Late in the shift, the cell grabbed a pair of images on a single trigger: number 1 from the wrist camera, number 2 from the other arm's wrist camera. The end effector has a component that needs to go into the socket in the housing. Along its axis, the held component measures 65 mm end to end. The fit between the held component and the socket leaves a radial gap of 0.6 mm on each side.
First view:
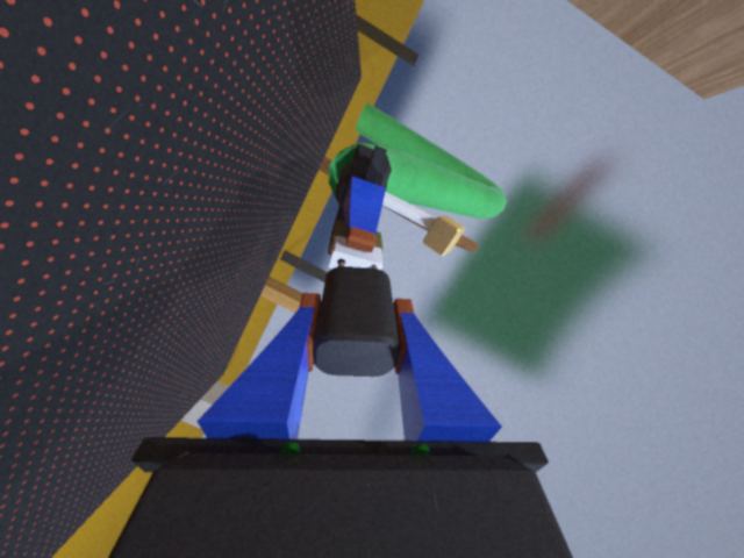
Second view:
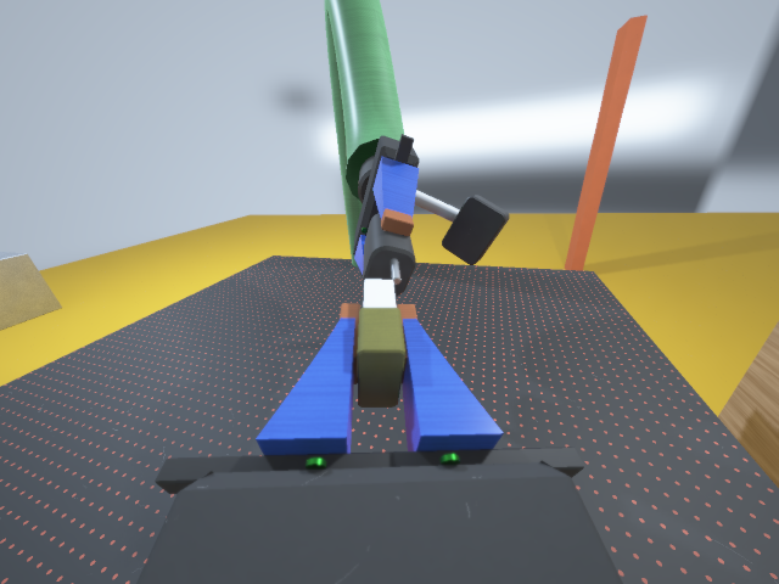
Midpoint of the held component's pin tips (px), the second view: (390, 296)
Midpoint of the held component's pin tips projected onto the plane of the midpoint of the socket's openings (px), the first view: (358, 257)

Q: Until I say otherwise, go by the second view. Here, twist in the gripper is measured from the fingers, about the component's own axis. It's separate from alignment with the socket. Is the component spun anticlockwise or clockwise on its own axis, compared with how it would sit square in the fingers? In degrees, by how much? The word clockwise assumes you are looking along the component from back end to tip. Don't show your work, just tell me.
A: 0.0°
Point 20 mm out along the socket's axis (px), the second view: (376, 281)
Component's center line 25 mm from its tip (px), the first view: (357, 293)
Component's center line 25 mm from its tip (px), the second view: (388, 268)
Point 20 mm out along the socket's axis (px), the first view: (355, 286)
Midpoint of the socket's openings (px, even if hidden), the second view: (377, 306)

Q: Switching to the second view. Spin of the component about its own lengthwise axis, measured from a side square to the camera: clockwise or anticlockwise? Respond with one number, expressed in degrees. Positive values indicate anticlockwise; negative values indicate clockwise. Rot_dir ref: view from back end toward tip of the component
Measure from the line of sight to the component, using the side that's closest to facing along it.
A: 21.3
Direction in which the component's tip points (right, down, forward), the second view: [0.05, 0.62, -0.78]
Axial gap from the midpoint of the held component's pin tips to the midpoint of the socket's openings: 9.1 mm
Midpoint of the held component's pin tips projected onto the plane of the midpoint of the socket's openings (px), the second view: (391, 308)
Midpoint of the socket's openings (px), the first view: (355, 266)
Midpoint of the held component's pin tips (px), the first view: (357, 265)

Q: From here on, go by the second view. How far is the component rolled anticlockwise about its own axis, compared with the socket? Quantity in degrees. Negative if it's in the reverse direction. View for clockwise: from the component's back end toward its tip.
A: 13.6

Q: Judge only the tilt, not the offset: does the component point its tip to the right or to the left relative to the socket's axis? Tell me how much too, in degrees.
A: 0.0°
